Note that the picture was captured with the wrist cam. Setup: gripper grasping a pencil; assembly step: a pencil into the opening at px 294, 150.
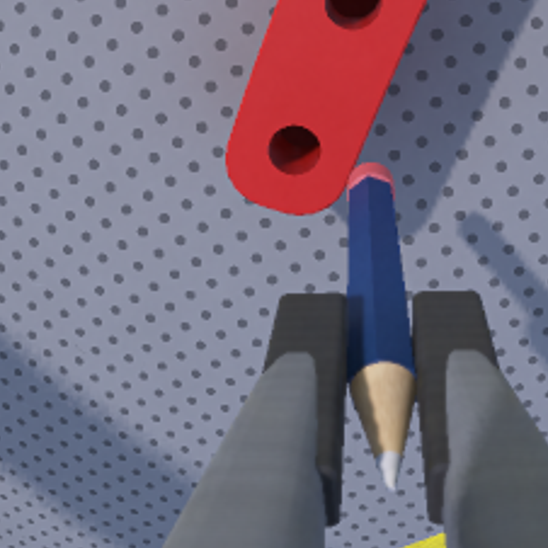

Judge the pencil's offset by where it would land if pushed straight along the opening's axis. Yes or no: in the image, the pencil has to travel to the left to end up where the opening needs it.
Yes

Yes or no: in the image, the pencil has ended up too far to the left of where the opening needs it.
No
